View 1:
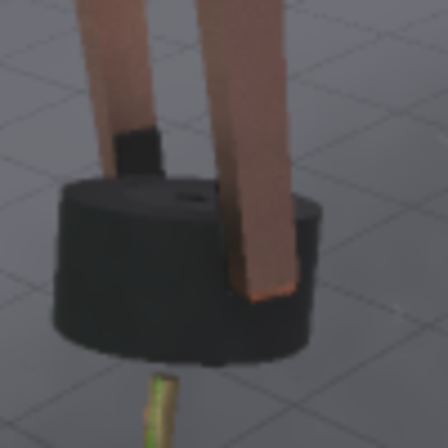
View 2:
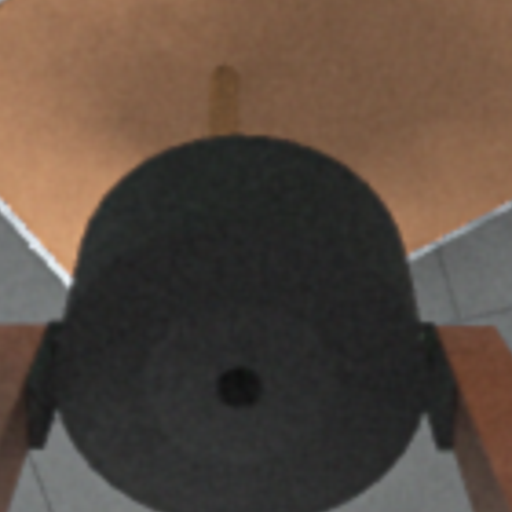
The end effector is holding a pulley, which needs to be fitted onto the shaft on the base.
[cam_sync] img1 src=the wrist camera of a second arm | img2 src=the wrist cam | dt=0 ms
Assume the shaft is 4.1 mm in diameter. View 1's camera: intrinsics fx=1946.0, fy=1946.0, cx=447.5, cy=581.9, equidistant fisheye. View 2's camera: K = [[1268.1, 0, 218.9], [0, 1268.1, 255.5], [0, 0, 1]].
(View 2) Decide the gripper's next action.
Tilt the pulley's back end 2.2 degrees away from the camera, pivoting on its leading end. Shift the pulley 2 mm left and 3 mm toward the camera. Then guide it straight on.
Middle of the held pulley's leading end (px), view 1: (180, 334)
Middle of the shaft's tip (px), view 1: (164, 376)
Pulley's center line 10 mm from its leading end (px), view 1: (185, 264)
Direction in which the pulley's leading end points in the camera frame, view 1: [-0.11, 0.93, 0.34]
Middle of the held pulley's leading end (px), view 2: (241, 280)
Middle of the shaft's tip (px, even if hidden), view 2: (220, 233)
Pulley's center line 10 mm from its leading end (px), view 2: (241, 332)
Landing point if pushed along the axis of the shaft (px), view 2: (241, 254)
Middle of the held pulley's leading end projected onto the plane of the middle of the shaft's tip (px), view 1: (176, 372)
